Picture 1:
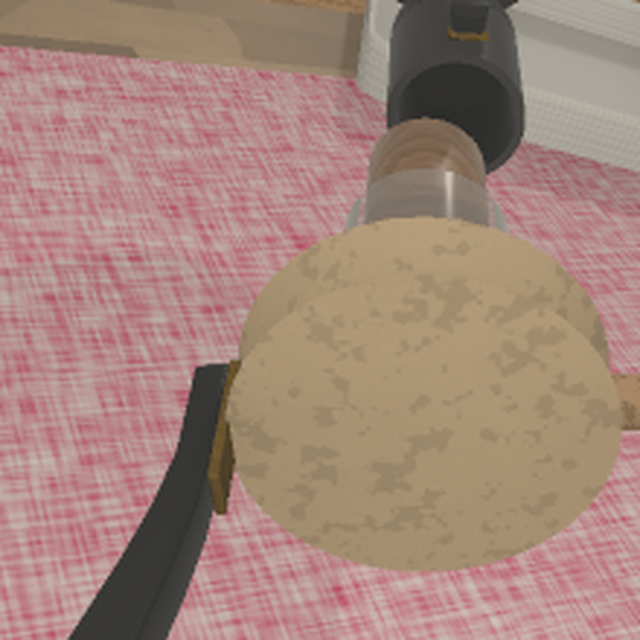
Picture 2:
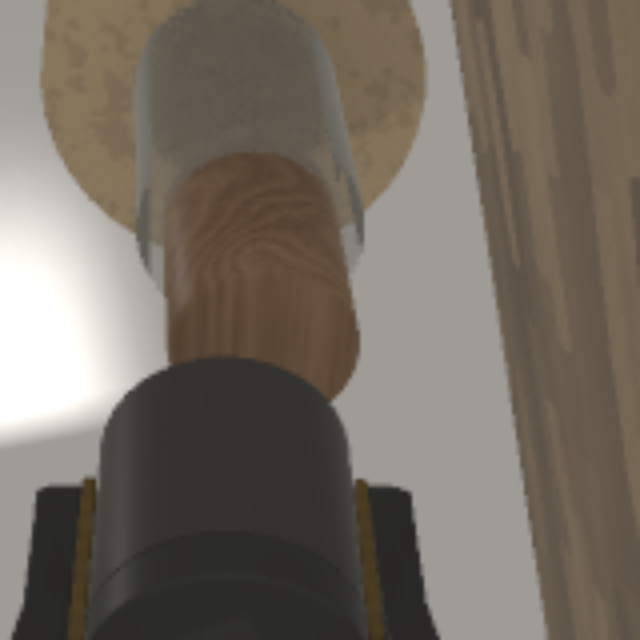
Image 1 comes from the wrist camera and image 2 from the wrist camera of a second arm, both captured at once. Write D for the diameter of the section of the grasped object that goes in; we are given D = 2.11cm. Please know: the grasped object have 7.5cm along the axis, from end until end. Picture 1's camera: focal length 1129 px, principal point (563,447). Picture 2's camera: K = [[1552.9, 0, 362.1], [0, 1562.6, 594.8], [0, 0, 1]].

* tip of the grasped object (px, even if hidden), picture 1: (427,169)
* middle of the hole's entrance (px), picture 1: (456,119)
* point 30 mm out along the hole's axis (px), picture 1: (459,206)
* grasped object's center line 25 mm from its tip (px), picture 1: (427,242)
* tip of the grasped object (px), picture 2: (264,354)
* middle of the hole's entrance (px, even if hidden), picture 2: (225,459)
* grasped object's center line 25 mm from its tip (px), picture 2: (251,232)
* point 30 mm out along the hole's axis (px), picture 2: (224,299)
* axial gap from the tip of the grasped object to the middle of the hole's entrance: 11.4 mm
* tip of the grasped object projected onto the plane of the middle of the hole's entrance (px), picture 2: (267,419)
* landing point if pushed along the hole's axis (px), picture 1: (427,138)

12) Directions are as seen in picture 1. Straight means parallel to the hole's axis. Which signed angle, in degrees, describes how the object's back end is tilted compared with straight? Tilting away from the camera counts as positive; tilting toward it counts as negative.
-2°

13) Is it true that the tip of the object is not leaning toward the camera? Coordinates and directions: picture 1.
Yes

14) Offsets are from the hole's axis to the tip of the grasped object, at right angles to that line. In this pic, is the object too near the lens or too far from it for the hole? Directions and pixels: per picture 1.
Too far

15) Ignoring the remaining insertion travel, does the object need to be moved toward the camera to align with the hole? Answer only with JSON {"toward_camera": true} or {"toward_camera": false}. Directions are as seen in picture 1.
{"toward_camera": true}

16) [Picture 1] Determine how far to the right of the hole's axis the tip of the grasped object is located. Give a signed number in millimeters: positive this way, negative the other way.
-5.5

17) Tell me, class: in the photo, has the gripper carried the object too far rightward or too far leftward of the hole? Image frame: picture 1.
It has carried it too far leftward.

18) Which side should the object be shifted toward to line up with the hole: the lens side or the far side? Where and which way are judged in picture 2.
the far side
